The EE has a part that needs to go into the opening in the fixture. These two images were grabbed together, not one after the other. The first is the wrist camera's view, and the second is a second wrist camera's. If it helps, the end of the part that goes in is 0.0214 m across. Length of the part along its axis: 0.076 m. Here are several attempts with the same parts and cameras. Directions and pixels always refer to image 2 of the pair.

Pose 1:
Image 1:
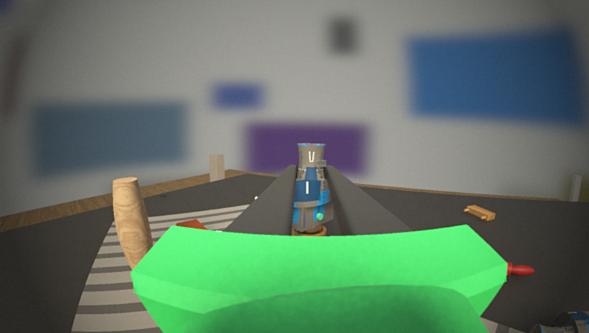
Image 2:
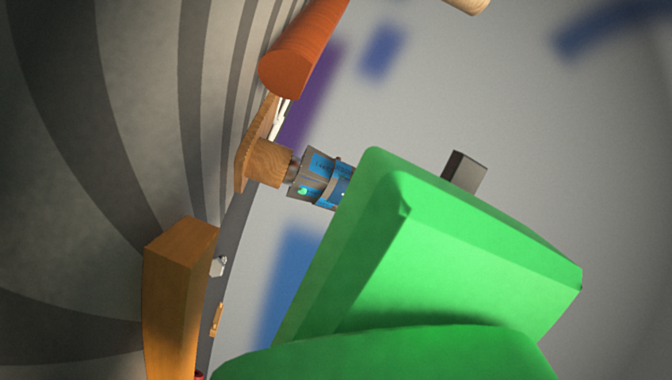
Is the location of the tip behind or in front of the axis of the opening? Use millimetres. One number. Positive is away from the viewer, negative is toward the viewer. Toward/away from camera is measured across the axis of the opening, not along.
0
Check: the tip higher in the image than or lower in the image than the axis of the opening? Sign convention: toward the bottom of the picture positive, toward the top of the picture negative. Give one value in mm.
-1
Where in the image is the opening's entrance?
(286, 169)
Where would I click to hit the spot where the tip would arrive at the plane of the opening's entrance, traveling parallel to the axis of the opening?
(286, 168)

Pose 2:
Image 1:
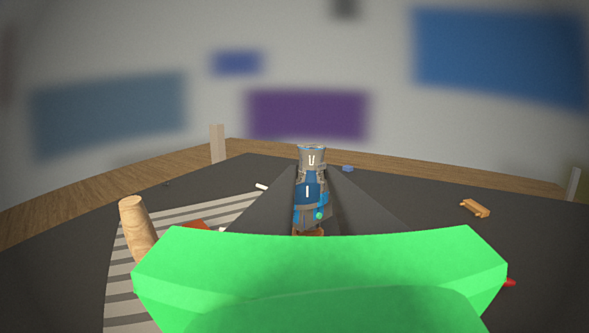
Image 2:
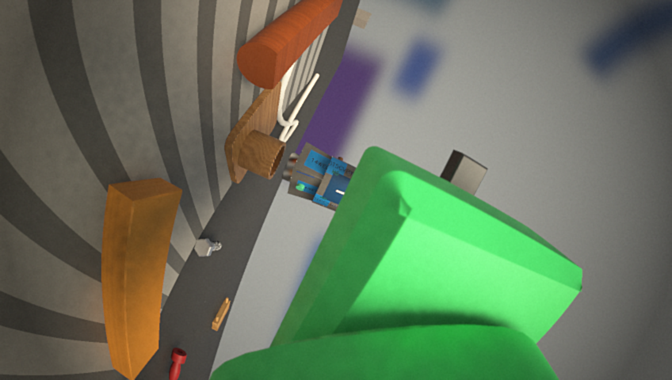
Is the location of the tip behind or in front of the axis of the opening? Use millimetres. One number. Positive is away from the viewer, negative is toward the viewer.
0
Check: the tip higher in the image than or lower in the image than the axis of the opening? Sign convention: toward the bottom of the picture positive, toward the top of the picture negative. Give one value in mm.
0
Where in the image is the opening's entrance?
(277, 161)
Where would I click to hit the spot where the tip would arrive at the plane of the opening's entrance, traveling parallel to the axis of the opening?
(277, 161)
